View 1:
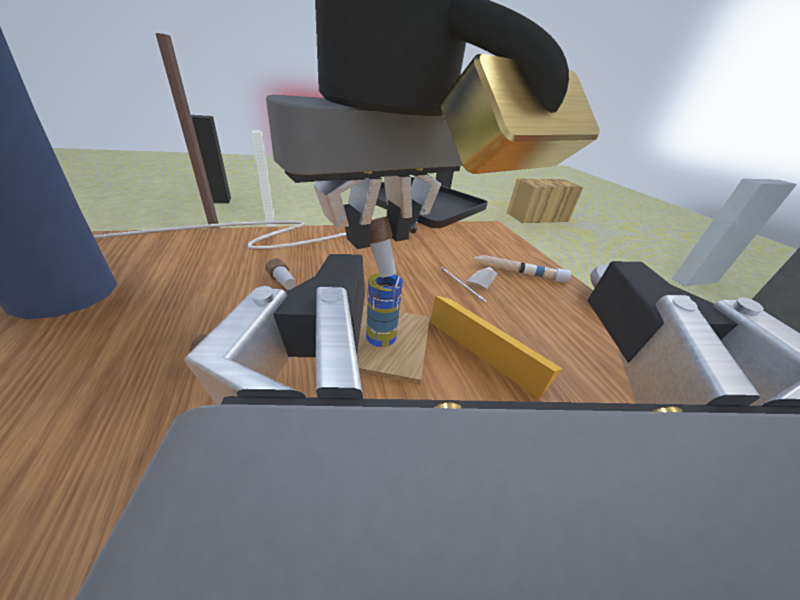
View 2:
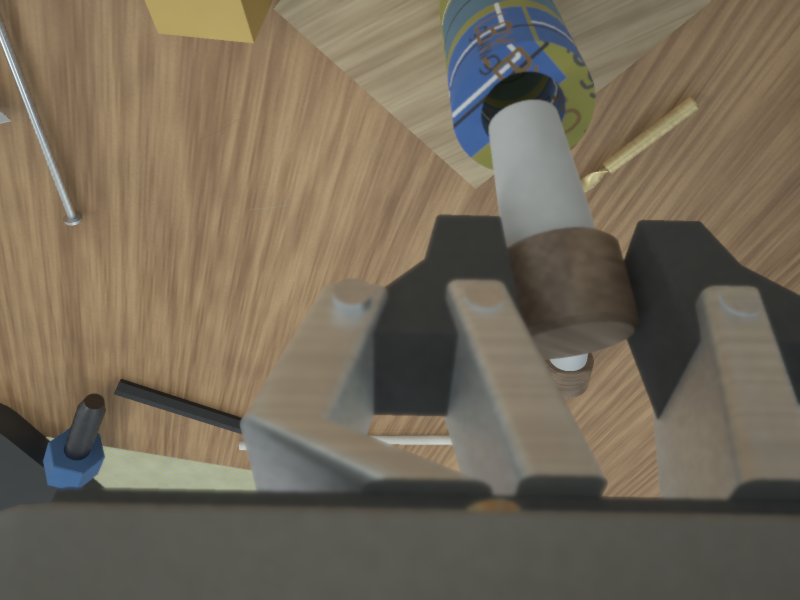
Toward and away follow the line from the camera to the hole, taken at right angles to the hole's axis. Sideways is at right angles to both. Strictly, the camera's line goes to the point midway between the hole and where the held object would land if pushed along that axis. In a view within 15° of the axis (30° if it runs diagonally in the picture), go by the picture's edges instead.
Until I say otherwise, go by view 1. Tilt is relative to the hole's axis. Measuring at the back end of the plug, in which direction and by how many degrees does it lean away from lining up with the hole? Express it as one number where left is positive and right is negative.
+19°
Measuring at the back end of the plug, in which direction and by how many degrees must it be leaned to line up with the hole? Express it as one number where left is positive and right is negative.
-19°
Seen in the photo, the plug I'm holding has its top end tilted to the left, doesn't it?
Yes
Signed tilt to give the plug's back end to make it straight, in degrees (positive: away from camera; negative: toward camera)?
-17°
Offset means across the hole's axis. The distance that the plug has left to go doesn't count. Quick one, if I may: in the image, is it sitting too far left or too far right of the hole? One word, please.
right
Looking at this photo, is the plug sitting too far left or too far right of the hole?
It's sitting too far right.
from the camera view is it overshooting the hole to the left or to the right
to the right
